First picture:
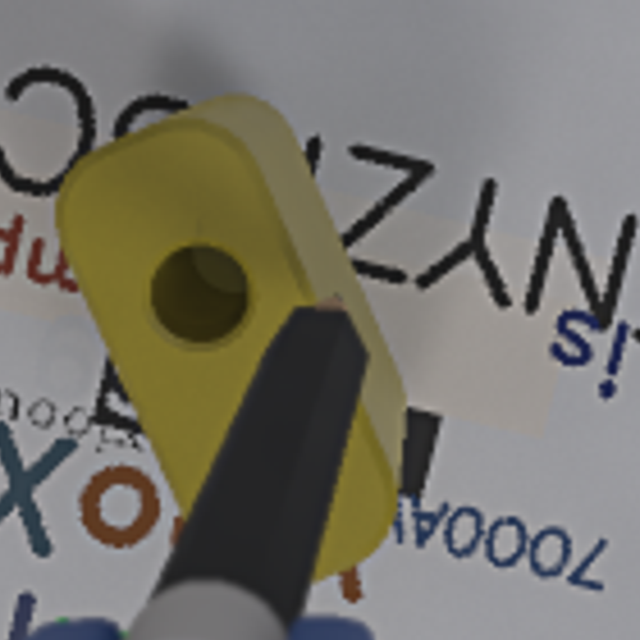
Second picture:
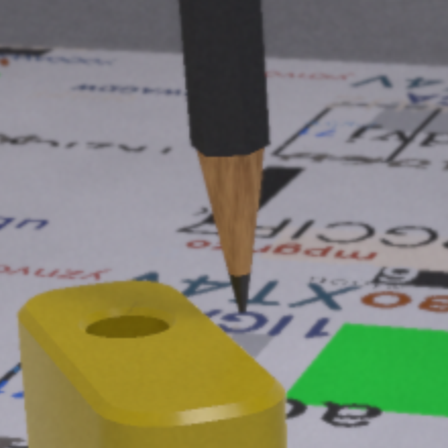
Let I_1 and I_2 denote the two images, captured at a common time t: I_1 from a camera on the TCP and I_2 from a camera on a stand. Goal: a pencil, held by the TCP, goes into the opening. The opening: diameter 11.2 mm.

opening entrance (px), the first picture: [199, 295]
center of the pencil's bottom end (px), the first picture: [337, 299]
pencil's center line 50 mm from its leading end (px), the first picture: [289, 431]
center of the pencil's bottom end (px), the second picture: [242, 311]
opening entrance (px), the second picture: [127, 322]
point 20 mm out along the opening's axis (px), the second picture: [118, 175]
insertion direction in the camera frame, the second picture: [0.00, 0.91, 0.42]
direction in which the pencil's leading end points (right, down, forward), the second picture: [0.03, 0.87, 0.49]
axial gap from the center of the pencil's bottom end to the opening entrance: 1.5 mm
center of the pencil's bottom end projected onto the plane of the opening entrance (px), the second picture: [242, 322]
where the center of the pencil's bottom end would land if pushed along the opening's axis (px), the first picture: [337, 297]
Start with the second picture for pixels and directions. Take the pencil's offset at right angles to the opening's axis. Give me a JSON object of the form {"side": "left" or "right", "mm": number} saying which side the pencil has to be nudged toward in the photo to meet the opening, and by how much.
{"side": "left", "mm": 15.4}
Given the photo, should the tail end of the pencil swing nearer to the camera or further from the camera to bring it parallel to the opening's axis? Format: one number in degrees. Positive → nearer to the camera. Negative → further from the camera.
-4.0
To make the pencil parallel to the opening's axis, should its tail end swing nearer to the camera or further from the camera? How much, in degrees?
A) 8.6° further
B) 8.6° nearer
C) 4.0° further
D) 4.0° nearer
C
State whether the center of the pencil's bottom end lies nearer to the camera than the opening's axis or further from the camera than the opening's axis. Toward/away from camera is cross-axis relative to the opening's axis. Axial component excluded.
nearer
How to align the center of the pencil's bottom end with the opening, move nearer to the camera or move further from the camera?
further
